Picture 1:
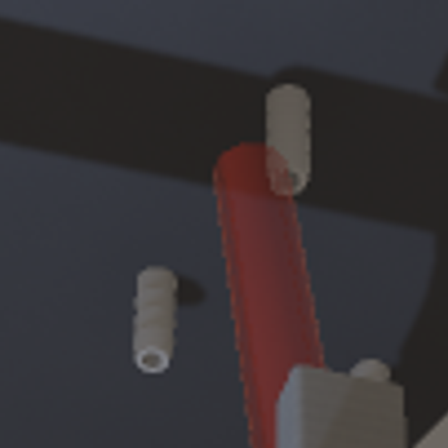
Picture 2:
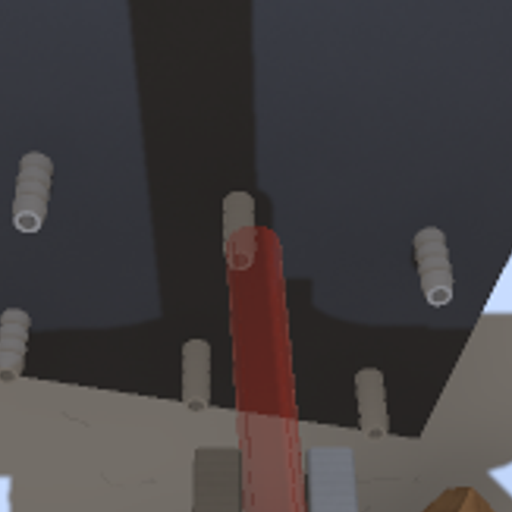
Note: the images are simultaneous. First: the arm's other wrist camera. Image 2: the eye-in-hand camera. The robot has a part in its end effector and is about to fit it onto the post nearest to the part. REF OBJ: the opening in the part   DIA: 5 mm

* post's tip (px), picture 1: (288, 180)
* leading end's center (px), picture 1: (250, 171)
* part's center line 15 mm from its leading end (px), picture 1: (267, 274)
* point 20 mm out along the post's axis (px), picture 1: (291, 320)
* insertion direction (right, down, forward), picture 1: [0.00, -0.74, 0.67]
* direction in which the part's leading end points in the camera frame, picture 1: [-0.11, -0.73, 0.67]
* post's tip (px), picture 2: (239, 260)
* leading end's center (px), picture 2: (253, 243)
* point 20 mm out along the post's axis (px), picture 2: (242, 360)
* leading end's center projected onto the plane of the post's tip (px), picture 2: (252, 233)
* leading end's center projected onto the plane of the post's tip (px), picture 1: (250, 156)

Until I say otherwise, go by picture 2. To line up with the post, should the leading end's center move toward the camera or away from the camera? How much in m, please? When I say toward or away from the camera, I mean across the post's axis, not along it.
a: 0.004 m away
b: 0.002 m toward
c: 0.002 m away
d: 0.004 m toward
a

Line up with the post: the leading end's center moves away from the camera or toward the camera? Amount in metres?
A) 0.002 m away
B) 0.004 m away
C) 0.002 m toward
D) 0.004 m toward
B

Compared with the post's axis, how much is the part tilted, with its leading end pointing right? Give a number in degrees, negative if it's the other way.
-1.9

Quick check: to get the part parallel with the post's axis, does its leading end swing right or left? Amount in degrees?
right, 1.9 degrees

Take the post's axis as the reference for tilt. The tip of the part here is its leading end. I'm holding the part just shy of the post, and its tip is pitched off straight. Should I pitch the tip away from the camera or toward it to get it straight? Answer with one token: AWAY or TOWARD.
AWAY

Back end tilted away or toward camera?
away
